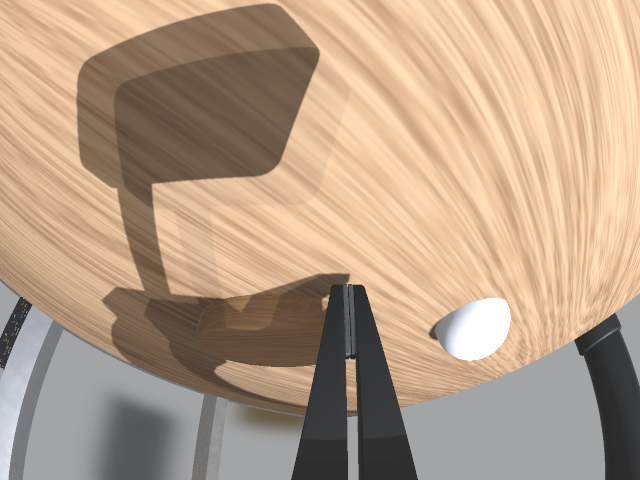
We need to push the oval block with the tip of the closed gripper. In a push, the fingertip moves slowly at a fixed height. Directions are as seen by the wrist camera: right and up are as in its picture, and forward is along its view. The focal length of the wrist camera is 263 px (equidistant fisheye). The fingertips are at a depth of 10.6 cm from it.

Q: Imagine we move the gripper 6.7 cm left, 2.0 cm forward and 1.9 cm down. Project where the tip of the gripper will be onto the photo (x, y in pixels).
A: (214, 313)

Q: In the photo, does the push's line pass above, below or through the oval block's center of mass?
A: Above it

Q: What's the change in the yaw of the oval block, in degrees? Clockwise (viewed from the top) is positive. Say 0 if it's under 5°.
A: -11
